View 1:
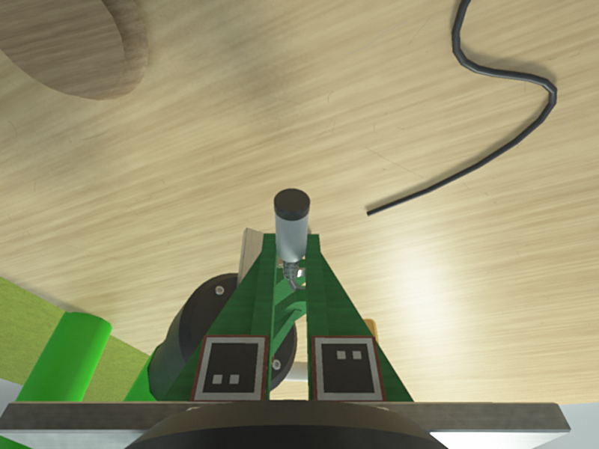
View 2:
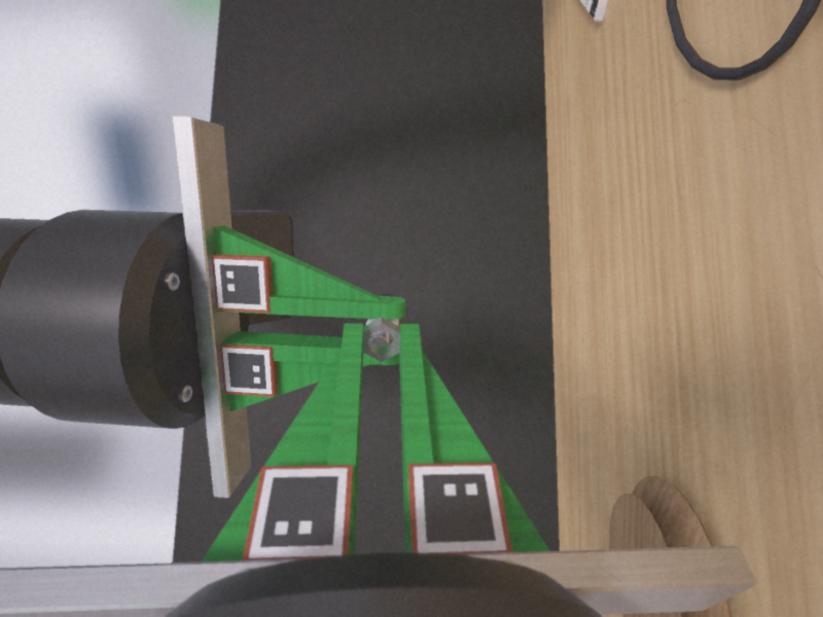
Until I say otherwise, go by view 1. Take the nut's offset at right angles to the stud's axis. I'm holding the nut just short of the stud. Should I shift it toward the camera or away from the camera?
I should shift it toward the camera.

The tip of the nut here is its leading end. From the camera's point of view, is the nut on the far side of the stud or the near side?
The far side

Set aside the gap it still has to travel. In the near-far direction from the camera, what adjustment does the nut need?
Move it nearer the camera.

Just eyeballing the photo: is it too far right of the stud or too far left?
It's too far right.
